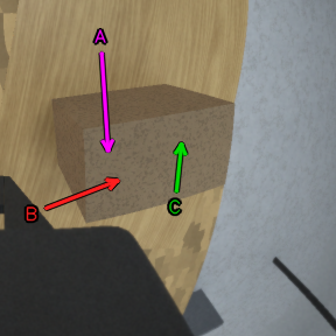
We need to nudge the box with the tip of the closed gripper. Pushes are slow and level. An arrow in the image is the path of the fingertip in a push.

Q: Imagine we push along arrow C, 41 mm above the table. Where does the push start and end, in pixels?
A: From [176, 191] to [181, 144]

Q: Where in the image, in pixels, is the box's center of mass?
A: [137, 139]

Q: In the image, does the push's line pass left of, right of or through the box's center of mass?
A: Right of it

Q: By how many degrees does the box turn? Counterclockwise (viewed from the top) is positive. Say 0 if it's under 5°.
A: 17
